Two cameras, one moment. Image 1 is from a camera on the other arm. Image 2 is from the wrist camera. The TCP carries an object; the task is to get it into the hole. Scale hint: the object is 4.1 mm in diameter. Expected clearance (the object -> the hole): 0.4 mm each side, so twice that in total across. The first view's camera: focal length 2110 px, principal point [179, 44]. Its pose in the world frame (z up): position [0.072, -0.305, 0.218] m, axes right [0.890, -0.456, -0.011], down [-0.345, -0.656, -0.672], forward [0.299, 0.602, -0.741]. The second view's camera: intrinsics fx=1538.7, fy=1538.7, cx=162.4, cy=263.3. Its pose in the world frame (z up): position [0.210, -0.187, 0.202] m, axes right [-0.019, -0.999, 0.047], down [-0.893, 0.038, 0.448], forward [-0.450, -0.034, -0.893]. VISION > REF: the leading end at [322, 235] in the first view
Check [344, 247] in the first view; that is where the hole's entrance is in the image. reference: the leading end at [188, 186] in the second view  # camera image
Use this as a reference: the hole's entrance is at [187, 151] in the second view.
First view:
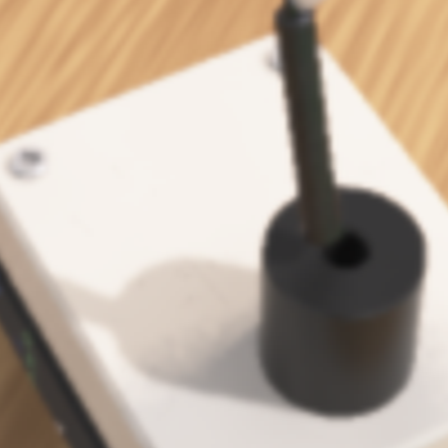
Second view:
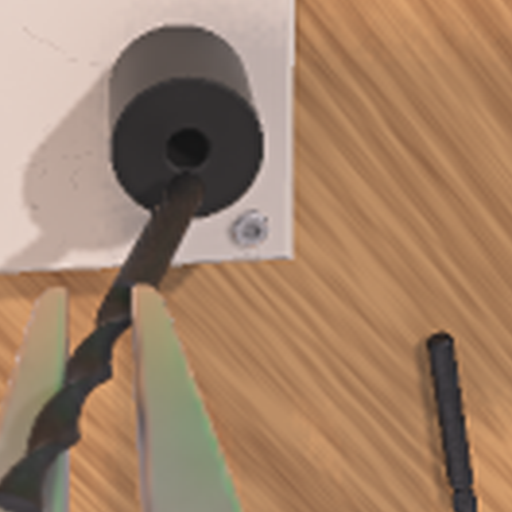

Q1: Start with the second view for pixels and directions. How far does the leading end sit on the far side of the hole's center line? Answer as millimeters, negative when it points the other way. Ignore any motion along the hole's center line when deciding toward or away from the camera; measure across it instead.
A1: +2.7
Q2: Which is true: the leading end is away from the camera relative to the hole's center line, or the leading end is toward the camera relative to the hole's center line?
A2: Away
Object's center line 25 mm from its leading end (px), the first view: [296, 29]
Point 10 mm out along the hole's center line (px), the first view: [349, 187]
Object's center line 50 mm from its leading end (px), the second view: [56, 431]
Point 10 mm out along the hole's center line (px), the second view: [193, 187]
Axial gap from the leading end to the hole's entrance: 3.5 mm
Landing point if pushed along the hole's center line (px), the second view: [186, 174]
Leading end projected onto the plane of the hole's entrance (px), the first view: [320, 256]
